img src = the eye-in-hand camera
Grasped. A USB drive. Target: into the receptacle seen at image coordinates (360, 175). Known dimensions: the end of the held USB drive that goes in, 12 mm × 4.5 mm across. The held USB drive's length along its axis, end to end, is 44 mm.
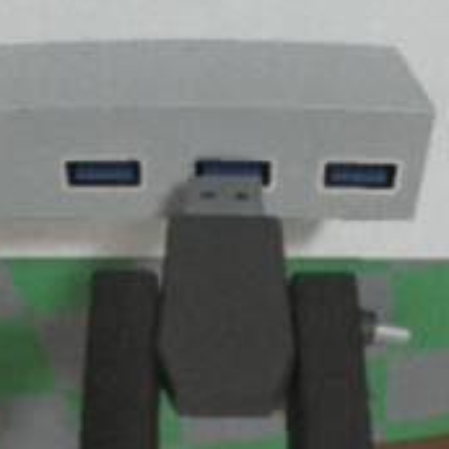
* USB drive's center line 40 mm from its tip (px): (224, 379)
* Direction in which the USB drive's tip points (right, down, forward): [0.03, -0.67, 0.74]
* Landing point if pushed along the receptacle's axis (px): (223, 175)
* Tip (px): (224, 187)

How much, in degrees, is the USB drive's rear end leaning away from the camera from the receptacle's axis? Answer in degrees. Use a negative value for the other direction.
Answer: 1
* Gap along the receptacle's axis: 4 mm
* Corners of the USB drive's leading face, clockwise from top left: (187, 174), (262, 176), (260, 199), (187, 197)

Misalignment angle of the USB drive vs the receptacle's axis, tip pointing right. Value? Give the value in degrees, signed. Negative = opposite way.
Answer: 2
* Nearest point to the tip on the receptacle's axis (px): (364, 187)
